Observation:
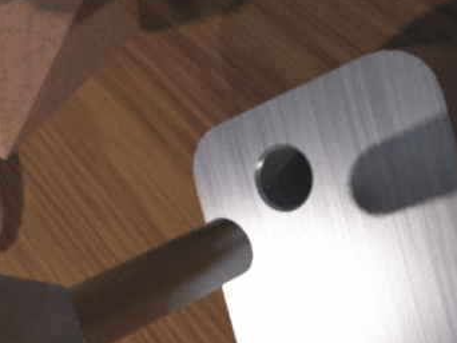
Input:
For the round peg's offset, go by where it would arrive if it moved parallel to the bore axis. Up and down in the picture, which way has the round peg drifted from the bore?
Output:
Down

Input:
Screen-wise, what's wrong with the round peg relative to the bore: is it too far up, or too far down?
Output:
It's too far down on the screen.

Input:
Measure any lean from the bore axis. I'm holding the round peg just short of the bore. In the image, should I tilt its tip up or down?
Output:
Down

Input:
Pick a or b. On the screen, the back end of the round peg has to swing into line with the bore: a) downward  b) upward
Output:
b

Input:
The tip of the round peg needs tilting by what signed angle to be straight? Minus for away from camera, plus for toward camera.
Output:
-2°

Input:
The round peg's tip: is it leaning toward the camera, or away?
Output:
toward

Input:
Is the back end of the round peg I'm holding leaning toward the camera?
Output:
No.
